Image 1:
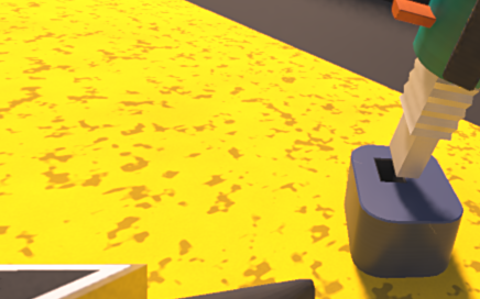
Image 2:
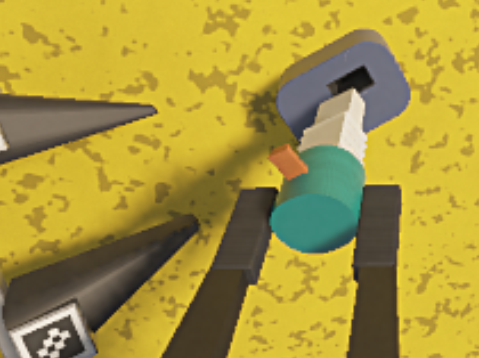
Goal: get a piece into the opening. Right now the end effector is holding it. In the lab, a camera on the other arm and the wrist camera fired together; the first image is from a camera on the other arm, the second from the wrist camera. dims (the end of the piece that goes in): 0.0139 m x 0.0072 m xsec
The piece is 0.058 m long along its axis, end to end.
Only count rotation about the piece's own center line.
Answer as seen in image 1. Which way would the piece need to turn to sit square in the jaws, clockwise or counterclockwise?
clockwise

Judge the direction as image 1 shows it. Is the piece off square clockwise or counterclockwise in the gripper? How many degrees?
27° counterclockwise

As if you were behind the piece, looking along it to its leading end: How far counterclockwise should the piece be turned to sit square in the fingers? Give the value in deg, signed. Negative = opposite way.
-27

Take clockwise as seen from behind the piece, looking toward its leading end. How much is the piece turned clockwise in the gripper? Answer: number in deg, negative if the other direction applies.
-27
